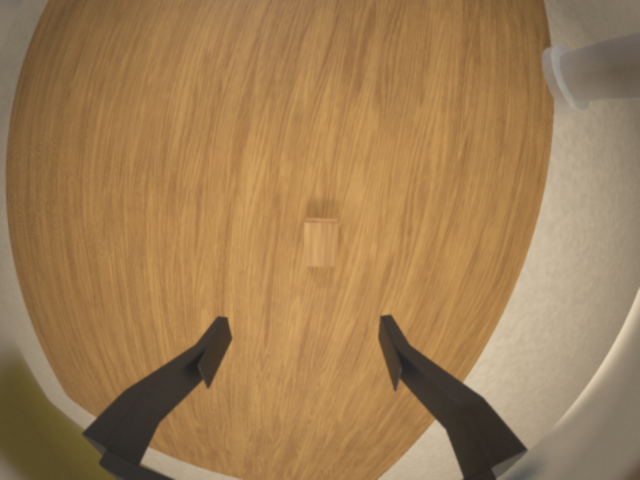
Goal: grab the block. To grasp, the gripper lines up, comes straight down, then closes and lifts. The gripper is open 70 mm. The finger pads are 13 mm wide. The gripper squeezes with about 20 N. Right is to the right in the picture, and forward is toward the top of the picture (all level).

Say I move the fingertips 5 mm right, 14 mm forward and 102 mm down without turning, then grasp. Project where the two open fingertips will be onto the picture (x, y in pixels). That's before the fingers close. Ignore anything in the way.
(274, 241) and (359, 239)

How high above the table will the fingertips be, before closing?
10 mm

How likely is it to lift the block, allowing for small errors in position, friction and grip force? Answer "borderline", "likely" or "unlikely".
likely
